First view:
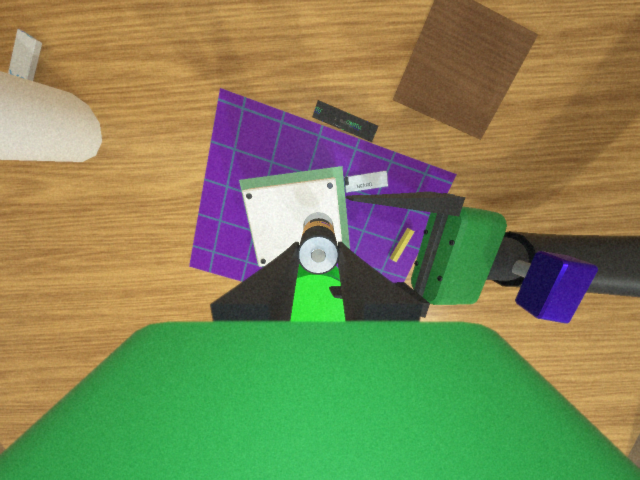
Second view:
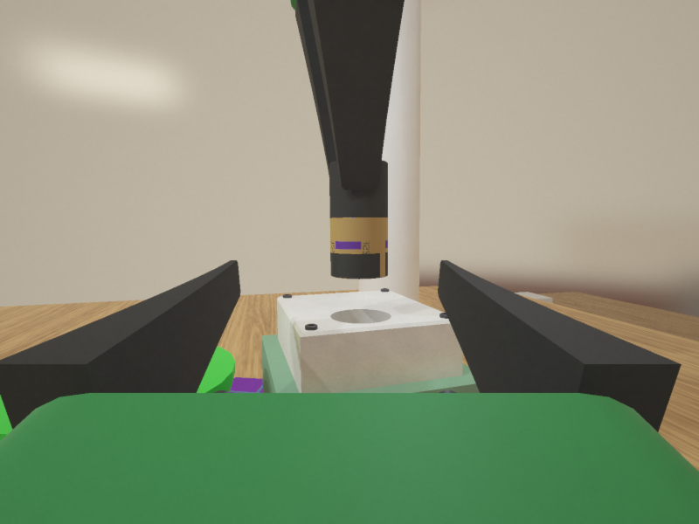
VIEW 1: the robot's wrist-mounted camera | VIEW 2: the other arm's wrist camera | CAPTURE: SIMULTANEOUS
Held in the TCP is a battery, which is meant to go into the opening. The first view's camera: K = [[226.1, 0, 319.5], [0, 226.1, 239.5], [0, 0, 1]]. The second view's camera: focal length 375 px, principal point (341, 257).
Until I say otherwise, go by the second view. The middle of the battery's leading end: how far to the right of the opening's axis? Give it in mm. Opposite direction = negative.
-0.5
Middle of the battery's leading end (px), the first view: (318, 233)
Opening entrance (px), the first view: (318, 227)
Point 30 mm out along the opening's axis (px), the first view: (318, 236)
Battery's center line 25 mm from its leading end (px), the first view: (318, 242)
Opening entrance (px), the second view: (360, 315)
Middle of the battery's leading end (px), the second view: (359, 275)
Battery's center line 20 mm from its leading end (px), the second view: (359, 231)
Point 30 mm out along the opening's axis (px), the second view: (360, 250)
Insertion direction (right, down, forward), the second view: [0.01, 1.00, 0.08]
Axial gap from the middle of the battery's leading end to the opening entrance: 18.7 mm
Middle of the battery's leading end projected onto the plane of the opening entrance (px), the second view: (359, 316)
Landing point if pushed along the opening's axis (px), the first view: (318, 228)
